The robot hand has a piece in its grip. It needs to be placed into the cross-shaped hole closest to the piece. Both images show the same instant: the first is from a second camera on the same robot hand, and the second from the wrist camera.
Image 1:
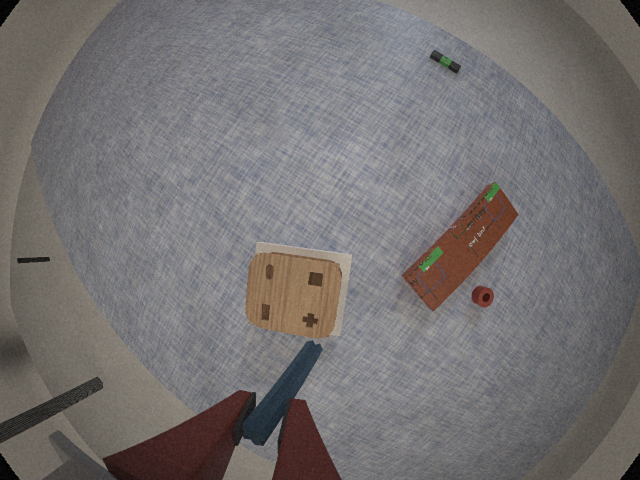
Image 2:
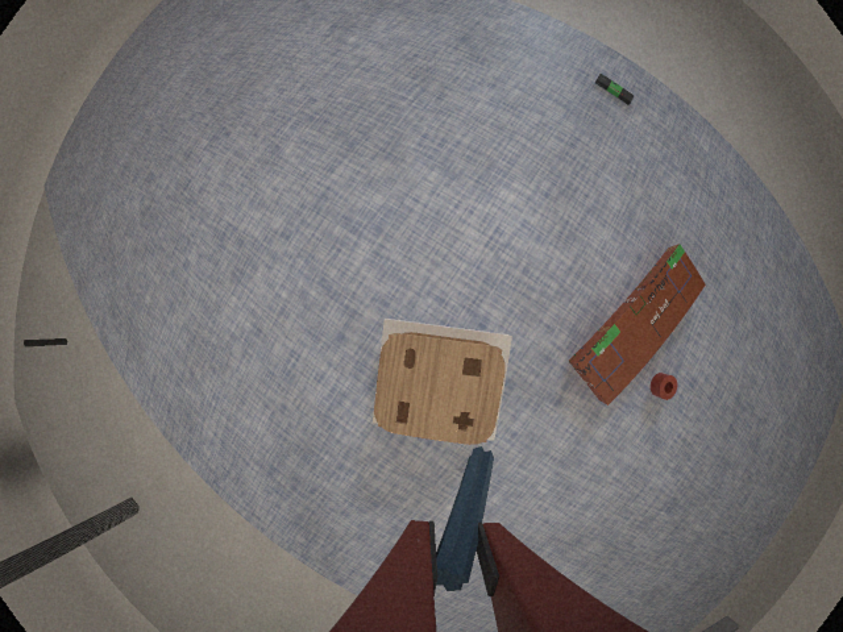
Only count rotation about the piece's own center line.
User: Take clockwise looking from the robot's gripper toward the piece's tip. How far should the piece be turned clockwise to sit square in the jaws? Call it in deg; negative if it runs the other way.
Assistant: 29
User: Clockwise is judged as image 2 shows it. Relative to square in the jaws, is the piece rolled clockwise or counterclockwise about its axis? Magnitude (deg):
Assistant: Counterclockwise, 29°
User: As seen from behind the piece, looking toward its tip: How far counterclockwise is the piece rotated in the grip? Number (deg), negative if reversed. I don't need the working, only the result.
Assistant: 29
